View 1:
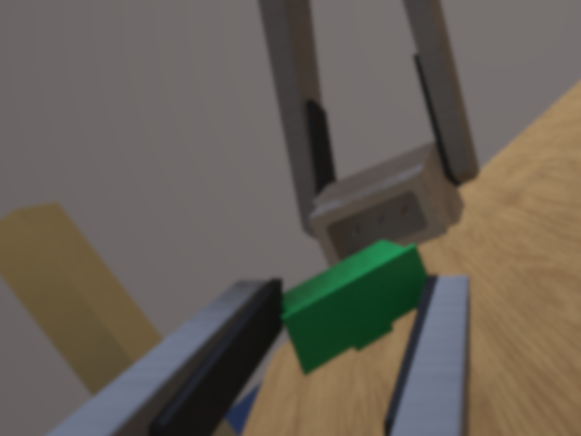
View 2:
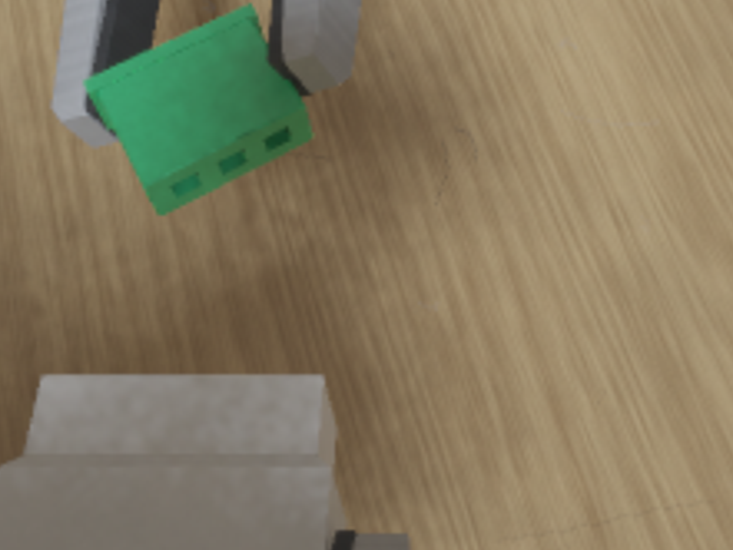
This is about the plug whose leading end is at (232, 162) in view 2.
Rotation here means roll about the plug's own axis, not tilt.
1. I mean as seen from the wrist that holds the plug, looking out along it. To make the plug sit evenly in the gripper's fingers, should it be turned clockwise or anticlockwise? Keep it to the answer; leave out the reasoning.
clockwise

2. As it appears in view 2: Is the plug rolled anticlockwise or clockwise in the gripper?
clockwise

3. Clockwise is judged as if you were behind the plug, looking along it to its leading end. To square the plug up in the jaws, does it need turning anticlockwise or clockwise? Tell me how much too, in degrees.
clockwise, 23°

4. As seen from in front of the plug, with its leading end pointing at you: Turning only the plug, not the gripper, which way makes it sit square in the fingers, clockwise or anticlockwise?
anticlockwise
